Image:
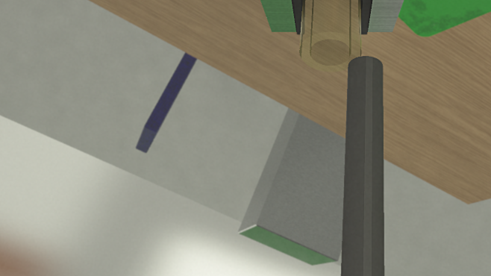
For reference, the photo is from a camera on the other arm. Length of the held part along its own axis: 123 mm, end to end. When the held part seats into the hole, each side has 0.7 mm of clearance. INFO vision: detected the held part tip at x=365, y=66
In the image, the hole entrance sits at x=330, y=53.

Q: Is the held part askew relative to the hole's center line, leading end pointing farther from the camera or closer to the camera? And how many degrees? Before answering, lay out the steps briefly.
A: Leading end at x=365, y=66
30 mm back along its center line: x=363, y=182
If it were straight, that would be at x=367, y=181
The difference has a component of 1.4 px farther from the camera
At about 1.97 px/mm, that's 1.4 / 1.97 = 0.7 mm
Its tail end leans asin(0.7 / 30) = 1° that way, so its leading end points closer to the camera
Answer: 1° closer

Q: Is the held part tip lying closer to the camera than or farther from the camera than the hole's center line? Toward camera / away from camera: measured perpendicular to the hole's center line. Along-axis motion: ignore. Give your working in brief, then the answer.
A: Leading end at x=365, y=66, hole at x=330, y=53
Gap along the axis ≈ 1.5 mm
Pushed straight in, it lands at x=365, y=61
Its miss has a component of 9.0 px farther from the camera
Scale that way ≈ 2.67 px/mm
Offset = 9.0 / 2.67 = 3.4 mm
Answer: farther

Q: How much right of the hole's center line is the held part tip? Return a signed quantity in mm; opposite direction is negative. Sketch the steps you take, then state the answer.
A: Leading end at x=365, y=66, hole at x=330, y=53
Gap along the axis ≈ 1.5 mm
Pushed straight in, it lands at x=365, y=61
Its miss has a component of 35.0 px right
Scale that way ≈ 4.2 px/mm
Offset = 35.0 / 4.2 = 8.3 mm
Answer: 8.3

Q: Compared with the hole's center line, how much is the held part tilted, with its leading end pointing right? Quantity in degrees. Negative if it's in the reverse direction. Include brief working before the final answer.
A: Leading end at x=365, y=66
30 mm back along its center line: x=363, y=182
If it were straight, that would be at x=367, y=181
The difference has a component of 3.4 px left
At about 4.76 px/mm, that's 3.4 / 4.76 = 0.7 mm
Its tail end leans asin(0.7 / 30) = 1° that way, so its leading end points right
Answer: 1

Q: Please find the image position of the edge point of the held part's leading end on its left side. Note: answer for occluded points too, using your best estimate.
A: x=347, y=66

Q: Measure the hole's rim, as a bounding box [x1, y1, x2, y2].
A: [309, 39, 350, 65]
